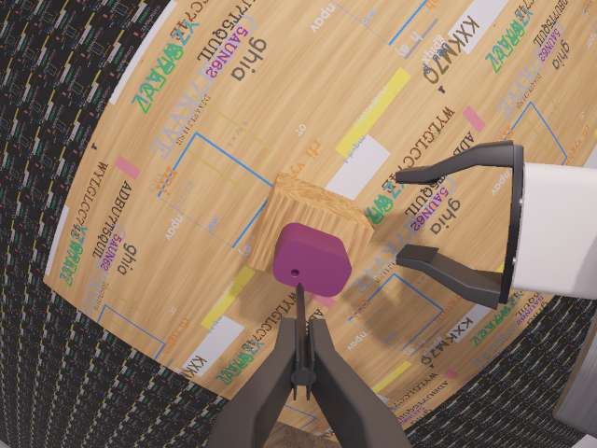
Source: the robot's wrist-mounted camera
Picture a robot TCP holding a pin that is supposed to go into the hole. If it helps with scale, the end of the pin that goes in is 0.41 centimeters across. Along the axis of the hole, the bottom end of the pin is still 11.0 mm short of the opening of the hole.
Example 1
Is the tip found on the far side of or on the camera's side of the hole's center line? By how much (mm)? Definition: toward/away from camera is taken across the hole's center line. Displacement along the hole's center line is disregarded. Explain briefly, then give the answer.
Tip at [299, 282], hole at [294, 273]
Gap along the axis ≈ 11.0 mm
Pushed straight in, it lands at [299, 272]
Its miss has a component of 0.7 px towards the camera
Scale that way ≈ 1.58 px/mm
Offset = 0.7 / 1.58 = 0.4 mm
=> camera's side, 0.4 mm
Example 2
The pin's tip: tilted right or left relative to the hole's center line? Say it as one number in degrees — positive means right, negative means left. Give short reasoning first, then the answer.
Tip at [299, 282]
50 mm back along its center line: [302, 347]
If it were straight, that would be at [302, 348]
The difference has a component of 0.0 px right
At about 2.58 px/mm, that's 0.0 / 2.58 = 0.0 mm
Its tail end leans asin(0.0 / 50) = 0° that way
=> 0
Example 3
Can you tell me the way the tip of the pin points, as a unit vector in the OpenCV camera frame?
[-0.01, -0.35, 0.94]
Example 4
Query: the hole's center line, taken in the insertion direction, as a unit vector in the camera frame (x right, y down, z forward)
[-0.01, -0.35, 0.94]
